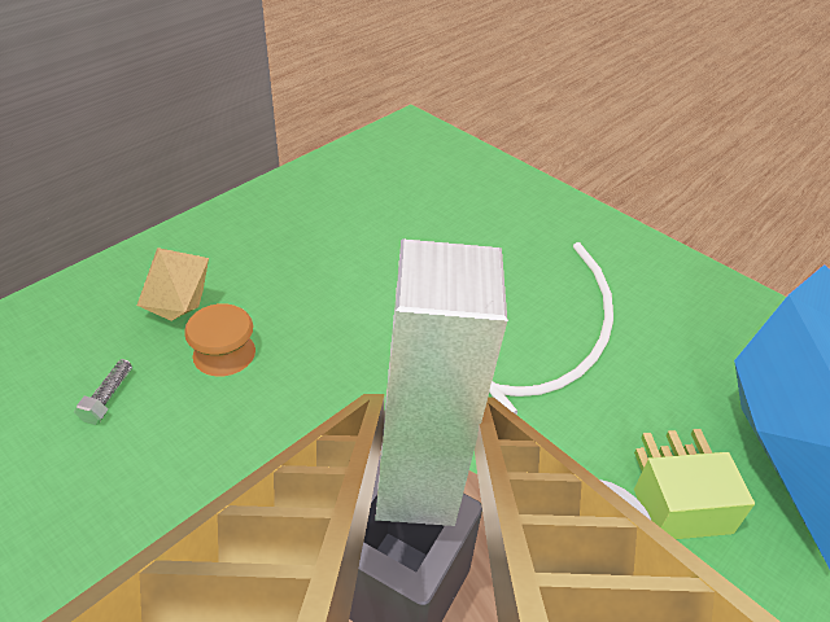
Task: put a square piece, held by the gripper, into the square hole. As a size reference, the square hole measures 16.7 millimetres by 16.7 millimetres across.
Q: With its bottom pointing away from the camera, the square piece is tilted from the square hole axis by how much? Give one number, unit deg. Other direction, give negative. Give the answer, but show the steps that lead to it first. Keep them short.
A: If it were straight, the square piece would be seen about 32° from end-on
It's seen about 31° from end-on
Its tail end leans 32 - 31 = 1° towards the camera, so its bottom points away from the camera
Final answer: 1

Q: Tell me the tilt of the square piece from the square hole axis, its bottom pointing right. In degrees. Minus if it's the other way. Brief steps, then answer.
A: Bottom at (416, 489)
50 mm back along its center line: (443, 329)
If it were straight, that would be at (429, 326)
The difference has a component of 13.9 px right
At about 6.04 px/mm, that's 13.9 / 6.04 = 2.3 mm
Its tail end leans asin(2.3 / 50) = 3° that way, so its bottom points left
Final answer: -3

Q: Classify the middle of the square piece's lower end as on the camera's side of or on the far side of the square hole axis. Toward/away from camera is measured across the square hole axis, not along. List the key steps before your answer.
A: Bottom at (416, 489), square hole at (402, 522)
Gap along the axis ≈ 7.8 mm
Pushed straight in, it lands at (414, 508)
Its miss has a component of 14.7 px away from the camera
Scale that way ≈ 4.09 px/mm
Offset = 14.7 / 4.09 = 3.6 mm
Final answer: far side

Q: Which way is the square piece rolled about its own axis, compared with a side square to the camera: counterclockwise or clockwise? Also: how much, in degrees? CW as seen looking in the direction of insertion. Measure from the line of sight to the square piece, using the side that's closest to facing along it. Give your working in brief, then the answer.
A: Across its bottom, its midline runs from (380, 486) to (451, 492)
Square to the camera, that would run from (380, 482) to (451, 495)
So it's rolled about 7° counterclockwise
Final answer: counterclockwise, 7 degrees

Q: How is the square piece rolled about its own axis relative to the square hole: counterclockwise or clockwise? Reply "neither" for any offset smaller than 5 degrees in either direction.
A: counterclockwise
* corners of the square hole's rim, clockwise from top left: (389, 476), (453, 510), (416, 572), (349, 534)
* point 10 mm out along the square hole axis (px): (403, 497)
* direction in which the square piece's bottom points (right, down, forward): [-0.09, 0.70, 0.70]
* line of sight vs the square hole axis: 29 degrees
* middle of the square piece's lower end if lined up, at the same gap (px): (403, 503)
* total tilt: 3 degrees
